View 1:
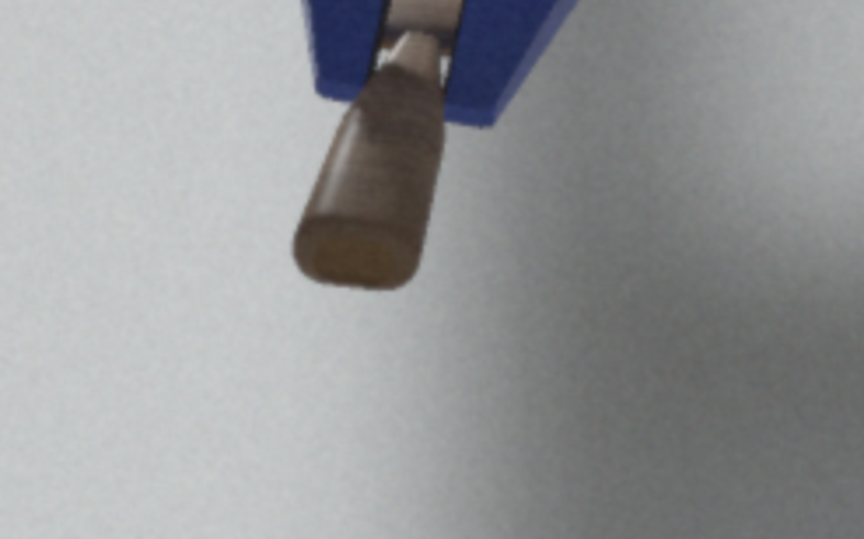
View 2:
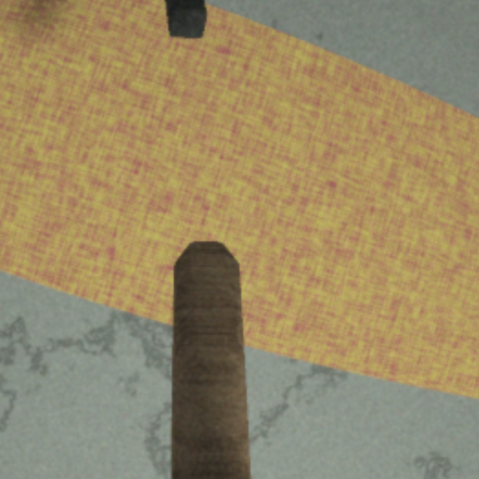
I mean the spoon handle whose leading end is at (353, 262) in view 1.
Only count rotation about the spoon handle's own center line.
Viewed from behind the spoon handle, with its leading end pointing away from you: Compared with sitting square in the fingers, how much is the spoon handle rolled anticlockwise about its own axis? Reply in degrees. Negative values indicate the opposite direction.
-4.2
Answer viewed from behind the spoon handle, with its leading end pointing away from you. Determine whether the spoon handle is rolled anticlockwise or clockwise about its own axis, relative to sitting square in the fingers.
clockwise
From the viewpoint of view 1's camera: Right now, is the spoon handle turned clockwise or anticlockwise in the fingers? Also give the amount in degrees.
4.2° anticlockwise
